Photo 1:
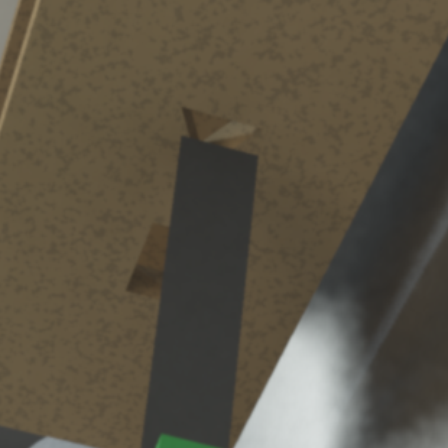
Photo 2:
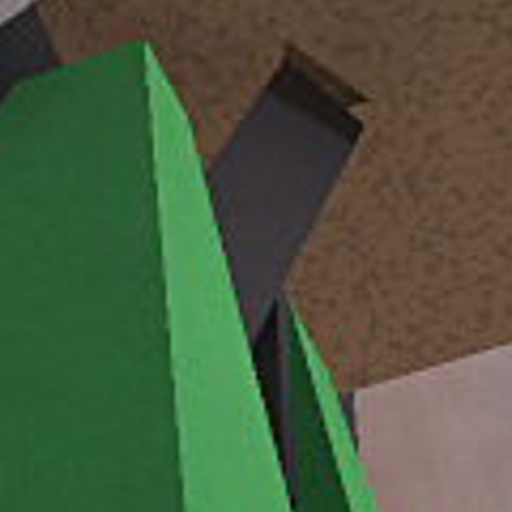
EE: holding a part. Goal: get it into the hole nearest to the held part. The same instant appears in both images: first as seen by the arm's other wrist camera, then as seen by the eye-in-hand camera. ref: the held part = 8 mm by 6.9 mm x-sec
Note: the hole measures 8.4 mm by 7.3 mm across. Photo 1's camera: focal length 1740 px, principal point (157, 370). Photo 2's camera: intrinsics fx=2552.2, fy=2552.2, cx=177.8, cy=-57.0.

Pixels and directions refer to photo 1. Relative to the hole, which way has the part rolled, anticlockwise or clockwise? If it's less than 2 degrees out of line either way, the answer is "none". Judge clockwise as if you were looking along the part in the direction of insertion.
none

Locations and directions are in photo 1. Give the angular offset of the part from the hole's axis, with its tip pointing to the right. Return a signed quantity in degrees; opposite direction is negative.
4

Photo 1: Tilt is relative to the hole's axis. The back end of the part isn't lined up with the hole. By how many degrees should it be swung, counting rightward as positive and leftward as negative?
+4°

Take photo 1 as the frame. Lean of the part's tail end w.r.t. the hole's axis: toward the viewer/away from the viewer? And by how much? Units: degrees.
15 degrees away

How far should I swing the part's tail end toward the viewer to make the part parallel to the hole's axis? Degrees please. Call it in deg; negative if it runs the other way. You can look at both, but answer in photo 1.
15
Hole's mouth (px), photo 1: (213, 136)
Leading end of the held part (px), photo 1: (213, 158)
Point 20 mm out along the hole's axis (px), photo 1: (208, 270)
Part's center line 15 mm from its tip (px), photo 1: (197, 286)
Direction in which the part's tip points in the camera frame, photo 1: [0.11, -0.86, 0.49]
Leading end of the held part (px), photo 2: (306, 112)
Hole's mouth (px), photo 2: (308, 91)
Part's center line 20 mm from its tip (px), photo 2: (262, 183)
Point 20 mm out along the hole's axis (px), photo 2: (297, 223)
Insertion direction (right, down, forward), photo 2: [0.09, -0.41, 0.91]
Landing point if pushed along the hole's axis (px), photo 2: (308, 91)
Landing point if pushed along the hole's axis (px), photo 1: (213, 136)
